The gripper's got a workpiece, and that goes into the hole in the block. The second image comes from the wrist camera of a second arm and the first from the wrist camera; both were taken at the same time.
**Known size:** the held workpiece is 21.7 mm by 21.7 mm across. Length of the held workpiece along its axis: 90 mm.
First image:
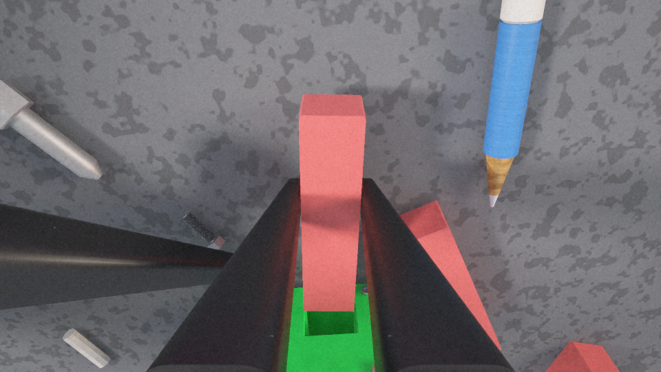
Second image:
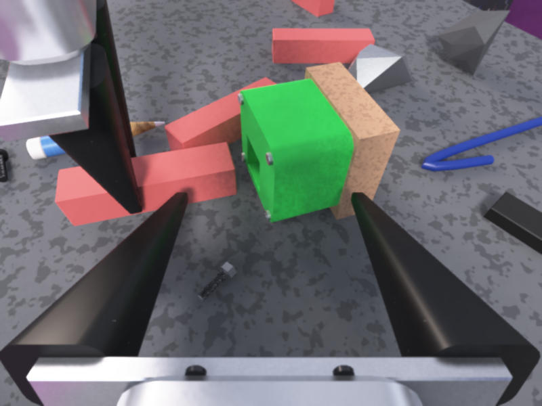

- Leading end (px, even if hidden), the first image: (328, 293)
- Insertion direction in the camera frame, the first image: [0.04, 0.85, 0.53]
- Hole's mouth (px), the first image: (329, 313)
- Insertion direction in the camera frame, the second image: [0.95, -0.24, 0.22]

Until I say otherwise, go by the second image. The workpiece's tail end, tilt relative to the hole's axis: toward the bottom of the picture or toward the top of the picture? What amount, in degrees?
2 degrees up

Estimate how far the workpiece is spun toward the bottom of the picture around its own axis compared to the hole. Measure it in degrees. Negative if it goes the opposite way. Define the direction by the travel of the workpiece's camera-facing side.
2
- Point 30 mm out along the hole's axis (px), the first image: (326, 265)
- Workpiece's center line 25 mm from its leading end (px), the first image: (329, 251)
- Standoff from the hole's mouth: 12.4 mm
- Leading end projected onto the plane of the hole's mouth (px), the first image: (329, 312)
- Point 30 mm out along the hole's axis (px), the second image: (202, 174)
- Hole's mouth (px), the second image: (253, 163)
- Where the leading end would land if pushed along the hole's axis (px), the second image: (253, 163)
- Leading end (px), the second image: (232, 168)
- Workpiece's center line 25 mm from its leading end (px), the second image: (189, 176)
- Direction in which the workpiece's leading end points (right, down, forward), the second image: [0.96, -0.19, 0.18]
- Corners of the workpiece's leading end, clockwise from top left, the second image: (228, 143), (235, 169), (237, 192), (230, 167)

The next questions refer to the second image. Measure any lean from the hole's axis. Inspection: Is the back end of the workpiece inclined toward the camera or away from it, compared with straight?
The back end is inclined 2° away from the camera.

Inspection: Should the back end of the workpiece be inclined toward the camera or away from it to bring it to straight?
The back end should be inclined 2° toward the camera.
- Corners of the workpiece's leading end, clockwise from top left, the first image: (307, 277), (350, 278), (352, 311), (305, 310)
